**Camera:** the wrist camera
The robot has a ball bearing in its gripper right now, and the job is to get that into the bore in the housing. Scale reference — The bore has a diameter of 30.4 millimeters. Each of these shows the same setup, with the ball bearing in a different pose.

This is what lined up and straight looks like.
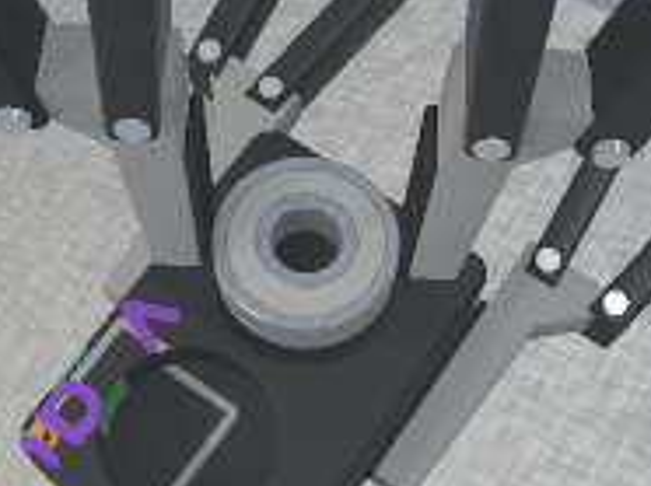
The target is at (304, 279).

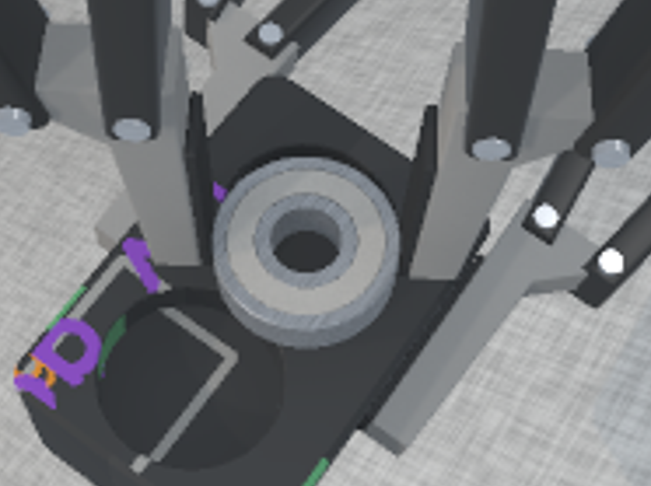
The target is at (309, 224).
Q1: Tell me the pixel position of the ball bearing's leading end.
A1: (305, 261)
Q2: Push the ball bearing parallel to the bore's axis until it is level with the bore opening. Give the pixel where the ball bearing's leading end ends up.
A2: (304, 265)

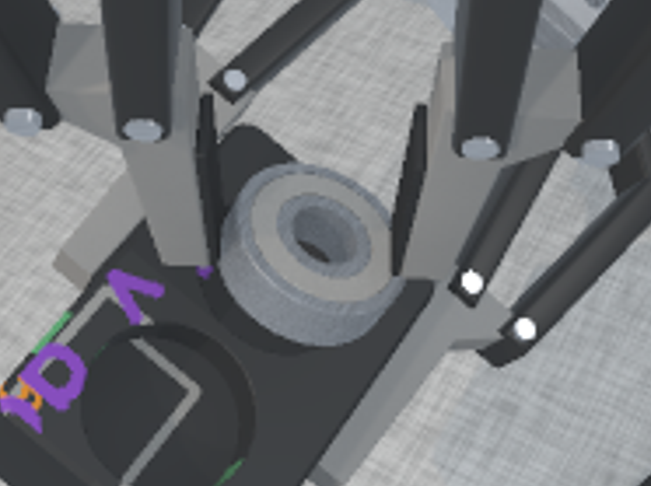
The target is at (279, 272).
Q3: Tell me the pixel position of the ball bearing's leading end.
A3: (302, 267)
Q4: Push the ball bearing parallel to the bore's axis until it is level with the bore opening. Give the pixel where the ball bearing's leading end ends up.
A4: (267, 301)

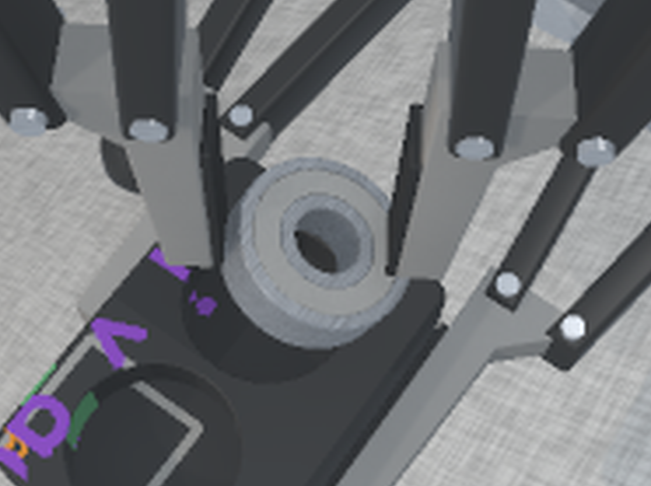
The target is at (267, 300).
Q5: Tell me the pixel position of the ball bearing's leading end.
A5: (306, 262)
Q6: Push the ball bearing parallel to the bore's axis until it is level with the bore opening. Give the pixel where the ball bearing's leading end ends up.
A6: (304, 300)

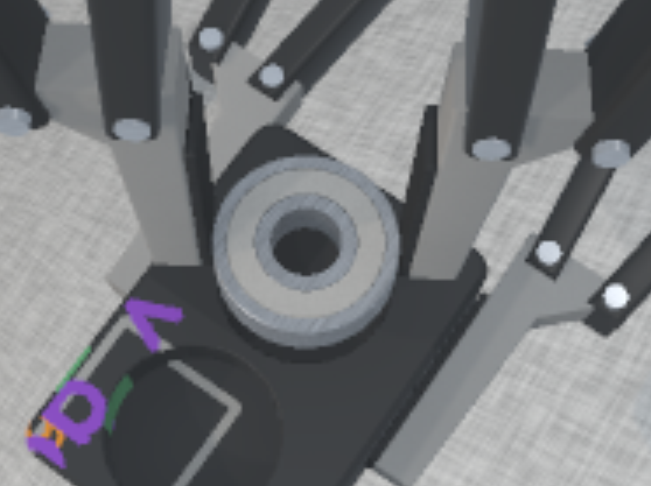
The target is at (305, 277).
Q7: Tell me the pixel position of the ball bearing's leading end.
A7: (305, 260)
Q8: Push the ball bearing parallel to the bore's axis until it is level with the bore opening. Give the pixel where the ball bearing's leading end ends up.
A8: (305, 277)

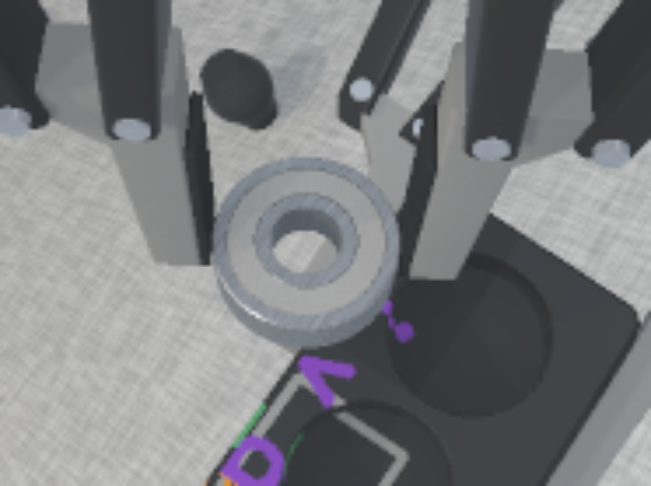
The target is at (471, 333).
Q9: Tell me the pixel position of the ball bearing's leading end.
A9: (305, 261)
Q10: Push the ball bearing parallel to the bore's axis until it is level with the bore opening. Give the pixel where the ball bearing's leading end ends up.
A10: (306, 292)

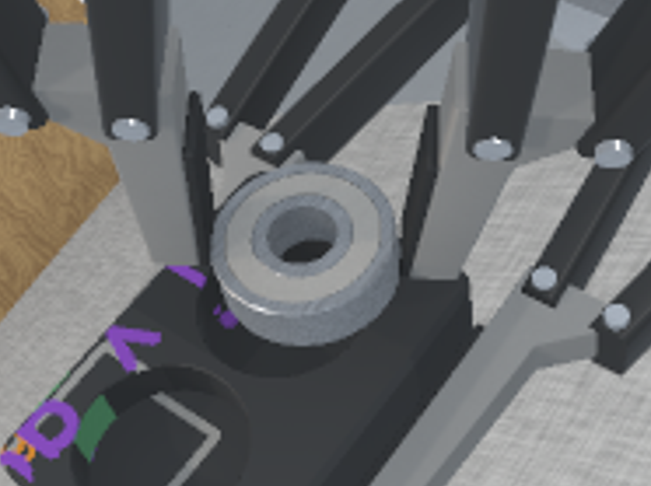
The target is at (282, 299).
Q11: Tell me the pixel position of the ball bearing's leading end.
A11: (310, 267)
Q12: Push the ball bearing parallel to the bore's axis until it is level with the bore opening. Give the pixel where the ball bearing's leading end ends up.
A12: (318, 297)

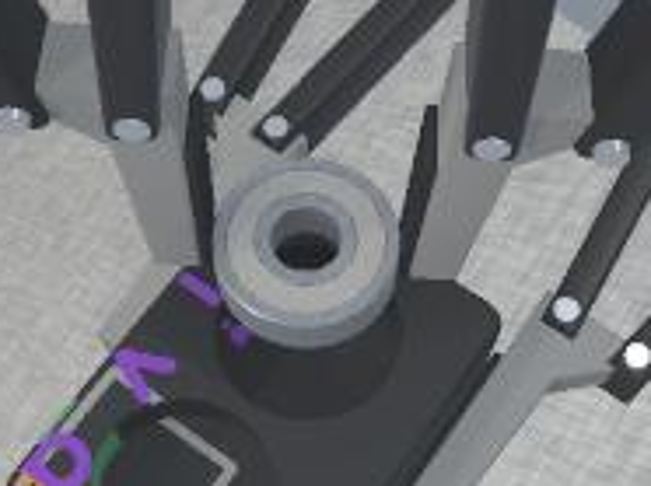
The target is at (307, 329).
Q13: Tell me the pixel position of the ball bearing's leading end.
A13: (306, 263)
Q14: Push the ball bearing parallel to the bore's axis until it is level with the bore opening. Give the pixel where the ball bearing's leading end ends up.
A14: (306, 266)
